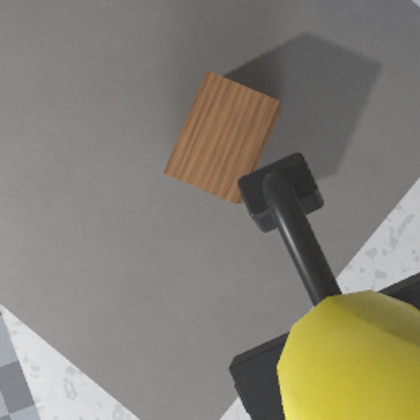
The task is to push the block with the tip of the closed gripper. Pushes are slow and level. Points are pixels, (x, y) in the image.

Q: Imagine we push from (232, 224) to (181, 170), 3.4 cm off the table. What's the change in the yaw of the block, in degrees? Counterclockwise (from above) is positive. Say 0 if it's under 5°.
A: -35
